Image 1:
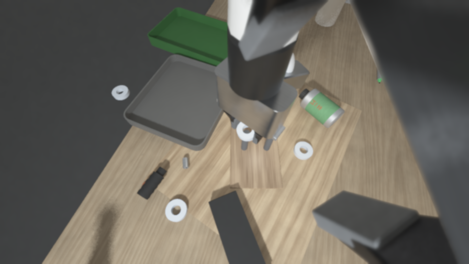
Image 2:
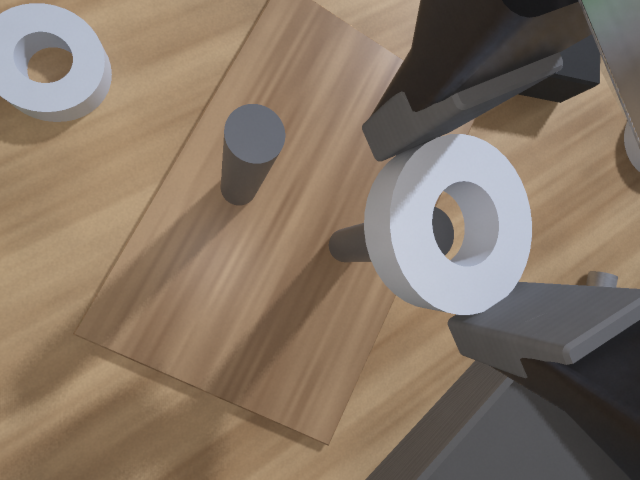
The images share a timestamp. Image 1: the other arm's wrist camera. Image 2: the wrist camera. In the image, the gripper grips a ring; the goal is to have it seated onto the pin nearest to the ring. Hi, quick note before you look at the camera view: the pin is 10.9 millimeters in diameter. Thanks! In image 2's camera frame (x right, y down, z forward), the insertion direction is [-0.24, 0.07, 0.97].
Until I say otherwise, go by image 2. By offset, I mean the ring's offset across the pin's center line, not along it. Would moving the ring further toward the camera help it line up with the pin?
No
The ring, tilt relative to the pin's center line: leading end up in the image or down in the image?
up
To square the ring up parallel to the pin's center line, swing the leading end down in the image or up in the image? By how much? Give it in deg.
3° down
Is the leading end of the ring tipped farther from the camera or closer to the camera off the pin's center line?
closer
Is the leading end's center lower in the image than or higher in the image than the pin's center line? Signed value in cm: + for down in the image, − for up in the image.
-0.11
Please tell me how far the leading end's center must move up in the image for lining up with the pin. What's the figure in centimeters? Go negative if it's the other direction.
-0.11
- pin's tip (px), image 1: (246, 132)
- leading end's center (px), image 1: (247, 131)
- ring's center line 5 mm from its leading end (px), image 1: (247, 130)
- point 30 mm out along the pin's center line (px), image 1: (247, 122)
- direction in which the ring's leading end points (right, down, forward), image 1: [0.14, 0.41, 0.90]
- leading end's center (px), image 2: (434, 226)
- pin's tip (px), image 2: (429, 233)
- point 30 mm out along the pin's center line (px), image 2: (550, 216)
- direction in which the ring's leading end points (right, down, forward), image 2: [-0.39, 0.05, 0.92]
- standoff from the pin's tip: 0.42 cm
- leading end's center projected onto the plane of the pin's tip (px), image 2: (423, 228)
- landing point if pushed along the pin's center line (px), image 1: (247, 133)
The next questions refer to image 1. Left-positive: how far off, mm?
-1.6 mm
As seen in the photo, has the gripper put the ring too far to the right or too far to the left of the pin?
It has put it too far to the right.
